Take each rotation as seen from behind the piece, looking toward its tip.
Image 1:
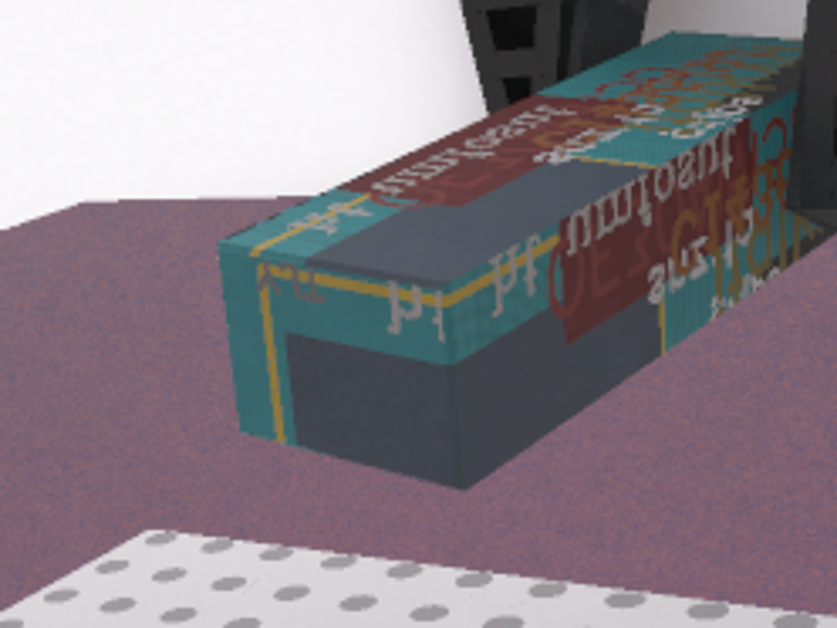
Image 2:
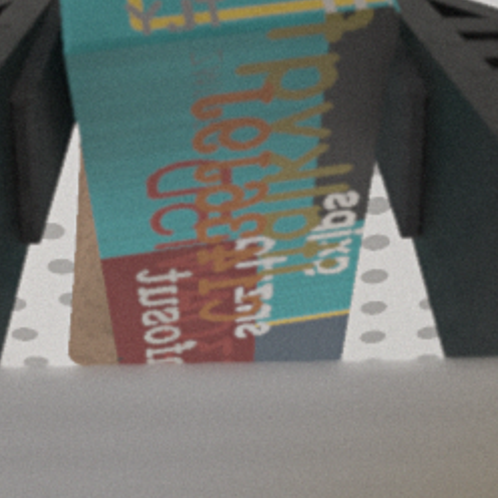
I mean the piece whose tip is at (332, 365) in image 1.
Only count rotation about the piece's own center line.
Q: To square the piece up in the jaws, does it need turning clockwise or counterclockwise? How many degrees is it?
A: Clockwise, 8.2°
